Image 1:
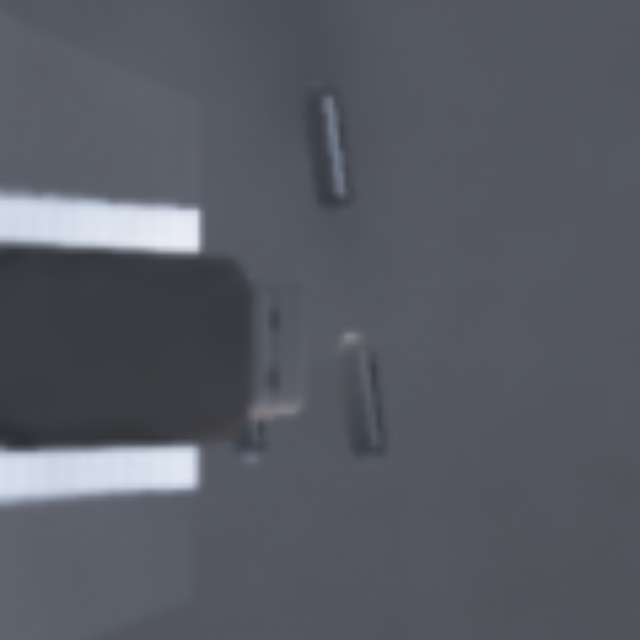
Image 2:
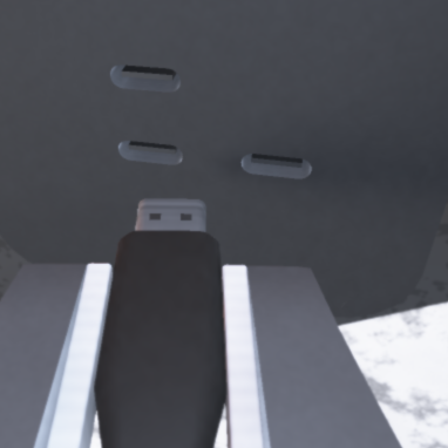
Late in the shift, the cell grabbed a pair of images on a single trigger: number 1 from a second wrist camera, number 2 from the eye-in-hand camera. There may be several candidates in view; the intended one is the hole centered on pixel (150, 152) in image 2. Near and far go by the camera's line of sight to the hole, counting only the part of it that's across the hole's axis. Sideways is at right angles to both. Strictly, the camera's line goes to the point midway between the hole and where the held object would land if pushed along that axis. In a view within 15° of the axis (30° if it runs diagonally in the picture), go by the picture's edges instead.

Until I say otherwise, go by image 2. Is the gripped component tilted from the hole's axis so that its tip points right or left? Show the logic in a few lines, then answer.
Tip at (172, 204)
20 mm back along its center line: (162, 356)
If it were straight, that would be at (120, 345)
The difference has a component of 42.9 px right
At about 10.87 px/mm, that's 42.9 / 10.87 = 3.9 mm
Its rear end leans asin(3.9 / 20) = 11° that way, so its tip points left
Final answer: Left

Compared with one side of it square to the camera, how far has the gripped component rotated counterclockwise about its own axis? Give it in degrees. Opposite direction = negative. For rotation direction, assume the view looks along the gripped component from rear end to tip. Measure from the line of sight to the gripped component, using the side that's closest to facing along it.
4

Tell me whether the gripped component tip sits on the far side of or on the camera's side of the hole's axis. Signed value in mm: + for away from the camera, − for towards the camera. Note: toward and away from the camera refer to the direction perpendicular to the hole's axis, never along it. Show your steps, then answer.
Image 2: tip at (172, 204), hole at (150, 152)
Image 1: tip at (292, 349), hole at (361, 400)
Let g be the gap along the axis, d the offset away from image 2's camera, and s the offset to the right in image 2
s ≈ 5.3 mm
In image 2 it looks 4.6 mm out along the axis: 0.62 g + 0.78 d - 0.05 s = 4.6
In image 1 it looks 3.2 mm out along the axis: 0.69 g - 0.61 d - 0.4 s = 3.2
Solving: g = 7.8 mm, d = 0.1 mm
Final answer: 0.1

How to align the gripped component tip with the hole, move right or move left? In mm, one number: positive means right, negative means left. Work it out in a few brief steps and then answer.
Tip at (172, 204), hole at (150, 152)
Gap along the axis ≈ 7.8 mm
Pushed straight in, it lands at (185, 168)
Its miss has a component of 38.6 px right
Scale that way ≈ 7.33 px/mm
Offset = 38.6 / 7.33 = 5.3 mm
Final answer: -5.3

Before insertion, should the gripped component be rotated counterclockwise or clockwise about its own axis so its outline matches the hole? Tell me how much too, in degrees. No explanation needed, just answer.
Counterclockwise, 1°

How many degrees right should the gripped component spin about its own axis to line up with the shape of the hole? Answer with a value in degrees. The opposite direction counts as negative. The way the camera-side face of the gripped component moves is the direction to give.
-1

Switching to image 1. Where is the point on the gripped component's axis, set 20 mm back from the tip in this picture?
(60, 347)

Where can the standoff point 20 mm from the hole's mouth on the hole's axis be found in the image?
(141, 467)

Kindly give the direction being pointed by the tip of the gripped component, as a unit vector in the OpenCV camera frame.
[0.57, 0.03, 0.82]

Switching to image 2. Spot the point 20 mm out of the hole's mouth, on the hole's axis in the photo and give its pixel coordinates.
(98, 260)

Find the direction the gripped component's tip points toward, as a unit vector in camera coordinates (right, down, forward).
[0.01, -0.58, 0.81]

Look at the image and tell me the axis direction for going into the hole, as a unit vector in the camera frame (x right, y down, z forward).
[0.20, -0.53, 0.82]

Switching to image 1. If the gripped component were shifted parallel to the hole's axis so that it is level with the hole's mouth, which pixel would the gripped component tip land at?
(373, 327)

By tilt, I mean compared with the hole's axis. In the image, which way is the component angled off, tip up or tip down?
Tip down
